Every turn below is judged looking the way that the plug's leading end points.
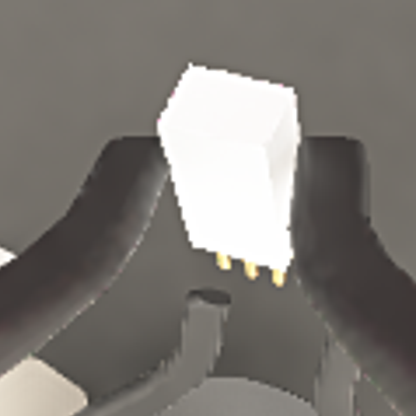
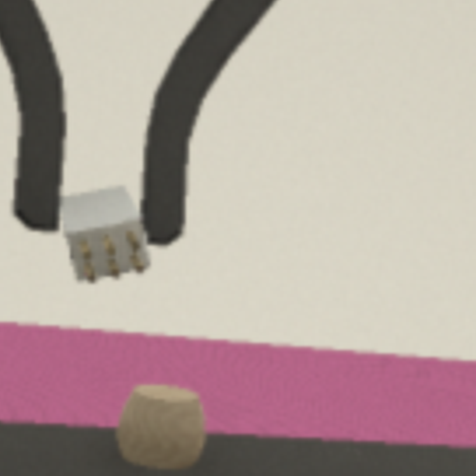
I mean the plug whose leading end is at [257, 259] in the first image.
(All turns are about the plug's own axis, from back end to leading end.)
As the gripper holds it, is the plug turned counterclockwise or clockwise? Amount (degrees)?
18 degrees clockwise
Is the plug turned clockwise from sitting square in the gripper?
Yes
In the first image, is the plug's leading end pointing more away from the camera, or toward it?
Away
